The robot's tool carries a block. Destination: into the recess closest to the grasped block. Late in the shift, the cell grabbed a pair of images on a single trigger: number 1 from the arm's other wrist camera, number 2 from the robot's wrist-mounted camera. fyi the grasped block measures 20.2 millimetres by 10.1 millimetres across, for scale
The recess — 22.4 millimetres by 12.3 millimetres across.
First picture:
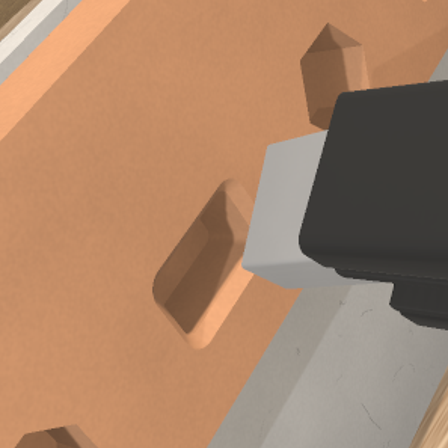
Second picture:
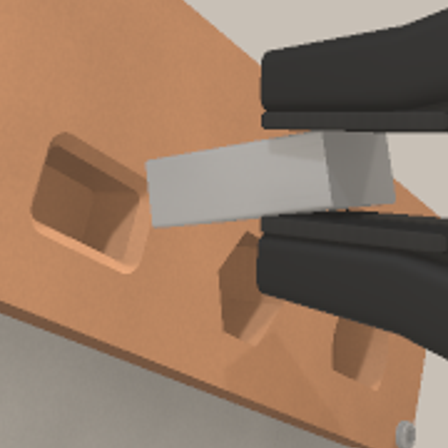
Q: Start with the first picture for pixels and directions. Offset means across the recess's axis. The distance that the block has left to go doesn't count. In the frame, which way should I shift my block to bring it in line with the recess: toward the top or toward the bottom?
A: bottom
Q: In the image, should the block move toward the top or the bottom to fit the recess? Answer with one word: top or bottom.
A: bottom
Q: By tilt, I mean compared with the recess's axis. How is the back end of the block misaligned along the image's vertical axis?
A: Tilted up
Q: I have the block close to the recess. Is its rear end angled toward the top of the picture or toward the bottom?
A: Top
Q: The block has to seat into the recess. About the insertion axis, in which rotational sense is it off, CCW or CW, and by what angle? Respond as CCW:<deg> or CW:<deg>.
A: CCW:22.7
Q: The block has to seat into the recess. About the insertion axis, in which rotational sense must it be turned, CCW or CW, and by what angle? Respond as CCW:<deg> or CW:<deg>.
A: CW:22.7
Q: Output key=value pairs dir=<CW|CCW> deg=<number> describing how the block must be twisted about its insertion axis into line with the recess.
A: dir=CW deg=22.7
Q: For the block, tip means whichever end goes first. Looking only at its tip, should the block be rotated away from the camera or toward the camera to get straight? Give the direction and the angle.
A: Toward the camera, 6.3°
